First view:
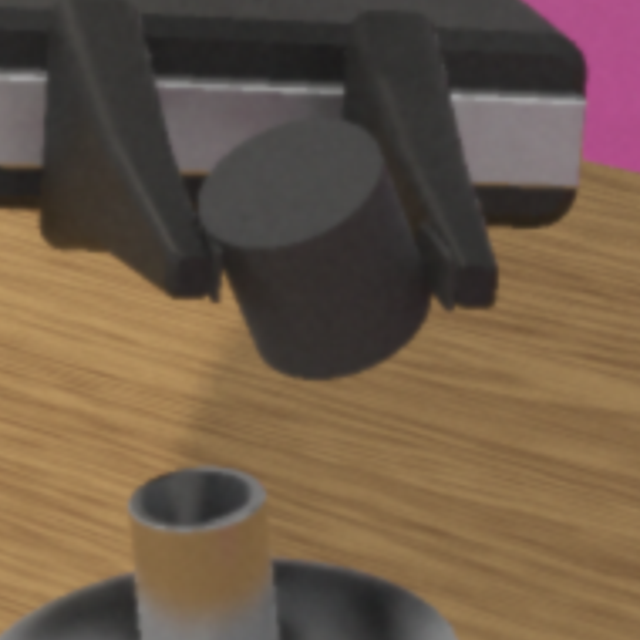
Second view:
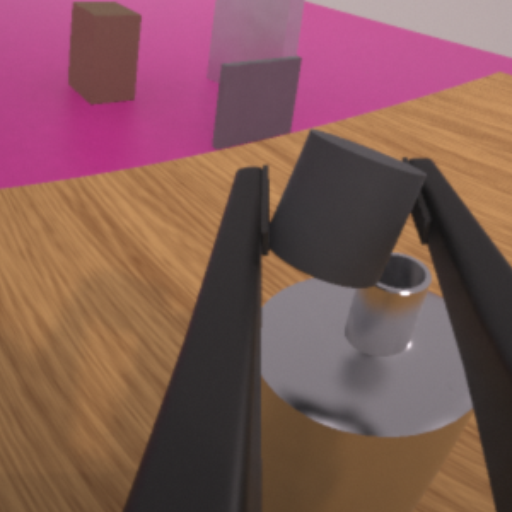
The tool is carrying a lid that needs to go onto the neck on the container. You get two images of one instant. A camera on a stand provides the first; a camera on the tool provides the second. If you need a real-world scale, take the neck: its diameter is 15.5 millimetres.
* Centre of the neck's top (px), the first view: (196, 496)
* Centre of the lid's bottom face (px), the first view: (343, 316)
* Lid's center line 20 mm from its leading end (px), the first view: (291, 188)
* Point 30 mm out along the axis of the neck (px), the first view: (172, 251)
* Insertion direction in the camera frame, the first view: [0.06, 0.90, 0.43]
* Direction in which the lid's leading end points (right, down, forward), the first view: [0.27, 0.70, 0.66]
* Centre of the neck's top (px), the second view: (397, 271)
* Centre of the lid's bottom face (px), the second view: (320, 259)
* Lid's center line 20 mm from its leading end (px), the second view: (366, 157)
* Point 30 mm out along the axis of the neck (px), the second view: (429, 147)
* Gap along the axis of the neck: 0.013 m
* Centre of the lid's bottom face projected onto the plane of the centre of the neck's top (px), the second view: (308, 312)
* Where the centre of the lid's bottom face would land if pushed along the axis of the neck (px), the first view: (351, 418)
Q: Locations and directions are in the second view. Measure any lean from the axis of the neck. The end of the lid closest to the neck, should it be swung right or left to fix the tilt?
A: It should be swung right.
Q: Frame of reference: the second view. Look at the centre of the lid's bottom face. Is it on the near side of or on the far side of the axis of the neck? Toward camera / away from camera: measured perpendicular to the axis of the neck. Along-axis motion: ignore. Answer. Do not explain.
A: Near side
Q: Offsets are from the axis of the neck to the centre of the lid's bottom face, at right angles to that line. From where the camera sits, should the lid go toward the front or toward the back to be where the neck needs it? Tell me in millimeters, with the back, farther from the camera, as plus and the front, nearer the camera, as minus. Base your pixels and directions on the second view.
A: +20 mm
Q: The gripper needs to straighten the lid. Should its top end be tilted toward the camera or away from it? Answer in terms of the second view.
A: toward
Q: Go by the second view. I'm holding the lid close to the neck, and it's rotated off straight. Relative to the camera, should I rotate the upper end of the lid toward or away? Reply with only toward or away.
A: toward
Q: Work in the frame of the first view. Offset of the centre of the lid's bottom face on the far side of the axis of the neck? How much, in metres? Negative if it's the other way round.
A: +0.017
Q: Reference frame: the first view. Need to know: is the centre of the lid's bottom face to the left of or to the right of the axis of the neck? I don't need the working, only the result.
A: Right
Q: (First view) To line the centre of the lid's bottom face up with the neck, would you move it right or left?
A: Left
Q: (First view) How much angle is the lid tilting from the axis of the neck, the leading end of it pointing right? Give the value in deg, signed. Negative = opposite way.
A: +14
